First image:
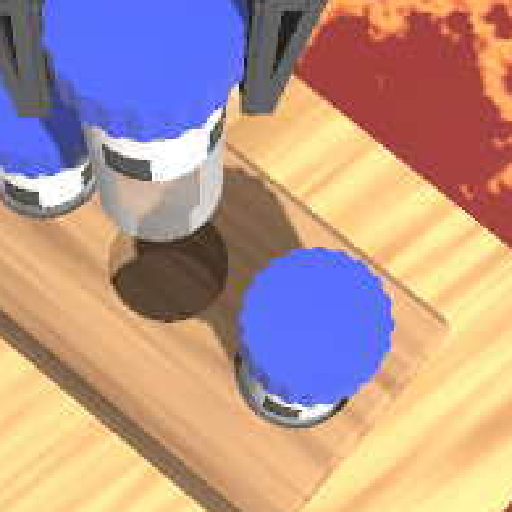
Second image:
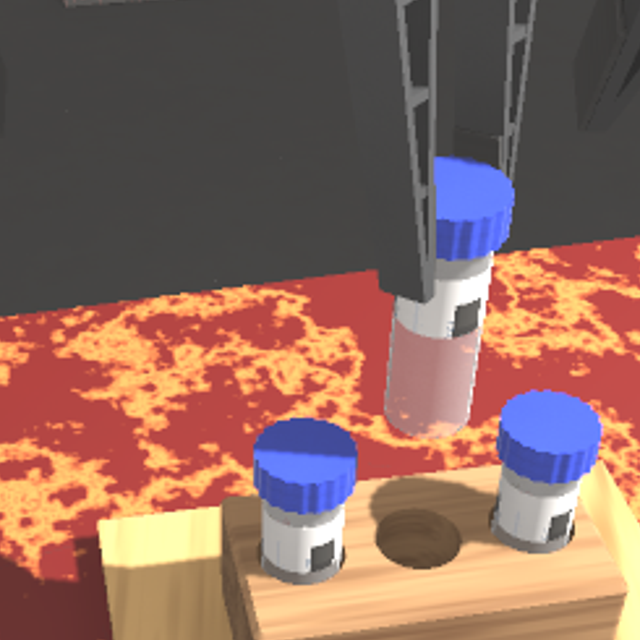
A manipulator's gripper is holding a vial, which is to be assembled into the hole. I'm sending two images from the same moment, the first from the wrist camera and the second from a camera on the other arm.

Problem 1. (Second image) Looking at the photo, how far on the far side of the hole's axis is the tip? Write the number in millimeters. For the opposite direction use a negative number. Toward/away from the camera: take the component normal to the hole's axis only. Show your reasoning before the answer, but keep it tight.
The second image: tip at (426, 413), hole at (418, 538)
The first image: tip at (159, 181), hole at (168, 263)
Let g be the gap along the axis, d the offset away from the second image's camera, and s the offset to the right in the second image
s ≈ -1.5 mm
In the second image it looks 27.8 mm out along the axis: 0.73 g + 0.69 d = 27.8
In the first image it looks -2.1 mm across the axis (right is positive): 0.84 d + 0.54 s = -2.1
Solving: g = 39.5 mm, d = -1.5 mm
Final answer: -1.5

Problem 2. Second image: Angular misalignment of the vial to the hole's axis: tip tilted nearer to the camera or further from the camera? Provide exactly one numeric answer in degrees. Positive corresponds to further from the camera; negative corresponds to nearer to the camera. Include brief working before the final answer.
If it were straight, the vial would be seen about 52° from end-on
It's seen about 49° from end-on
Its tail end leans 52 - 49 = 3° nearer to the camera, so its tip points further from the camera
Final answer: 3

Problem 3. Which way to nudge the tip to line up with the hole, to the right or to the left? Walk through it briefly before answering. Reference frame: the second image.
Tip at (426, 413), hole at (418, 538)
Gap along the axis ≈ 39.7 mm
Pushed straight in, it lands at (411, 541)
Its miss has a component of 6.2 px to the left
Scale that way ≈ 4.16 px/mm
Offset = 6.2 / 4.16 = 1.5 mm
Final answer: right
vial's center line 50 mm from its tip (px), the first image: (146, 42)
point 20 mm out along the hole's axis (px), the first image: (170, 227)
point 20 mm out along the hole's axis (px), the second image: (425, 476)
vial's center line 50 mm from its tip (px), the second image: (449, 222)
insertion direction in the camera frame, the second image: [-0.03, 0.76, 0.65]
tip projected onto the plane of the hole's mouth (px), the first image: (157, 260)
